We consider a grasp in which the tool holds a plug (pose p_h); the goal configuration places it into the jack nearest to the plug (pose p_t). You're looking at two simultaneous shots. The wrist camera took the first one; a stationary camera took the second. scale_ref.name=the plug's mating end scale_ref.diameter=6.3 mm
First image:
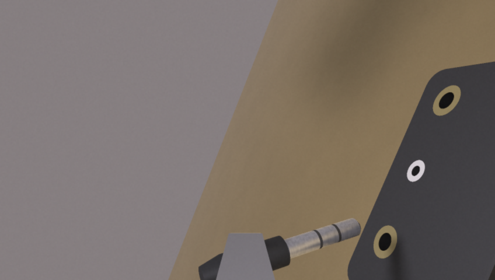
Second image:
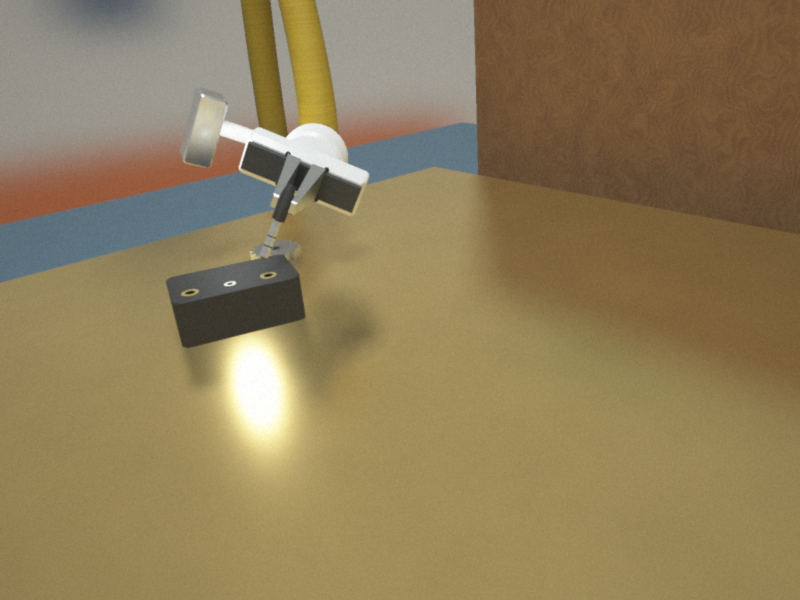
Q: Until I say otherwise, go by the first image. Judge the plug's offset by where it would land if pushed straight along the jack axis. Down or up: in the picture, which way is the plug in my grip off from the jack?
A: up
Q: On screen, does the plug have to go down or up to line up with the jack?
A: Down
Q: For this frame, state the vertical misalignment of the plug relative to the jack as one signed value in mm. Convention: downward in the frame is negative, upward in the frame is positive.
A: +1.2 mm
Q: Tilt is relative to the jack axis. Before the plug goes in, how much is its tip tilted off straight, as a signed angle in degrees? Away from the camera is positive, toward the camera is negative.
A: +8.9°
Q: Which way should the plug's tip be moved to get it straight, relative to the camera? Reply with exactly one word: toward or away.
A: toward
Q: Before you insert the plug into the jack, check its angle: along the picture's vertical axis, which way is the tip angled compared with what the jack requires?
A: Up
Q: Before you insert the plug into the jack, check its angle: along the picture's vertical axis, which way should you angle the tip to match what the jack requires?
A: Down
